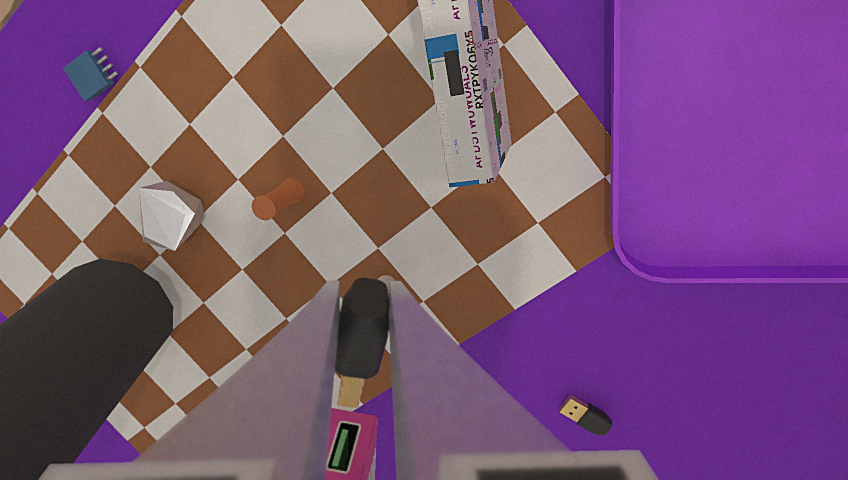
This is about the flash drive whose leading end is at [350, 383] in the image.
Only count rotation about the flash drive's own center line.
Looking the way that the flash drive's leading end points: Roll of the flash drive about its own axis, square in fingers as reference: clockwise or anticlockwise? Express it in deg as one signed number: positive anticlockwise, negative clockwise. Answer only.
-3

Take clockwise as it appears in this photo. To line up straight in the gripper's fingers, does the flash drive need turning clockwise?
No

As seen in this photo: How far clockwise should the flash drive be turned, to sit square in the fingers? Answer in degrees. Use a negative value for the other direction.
-3
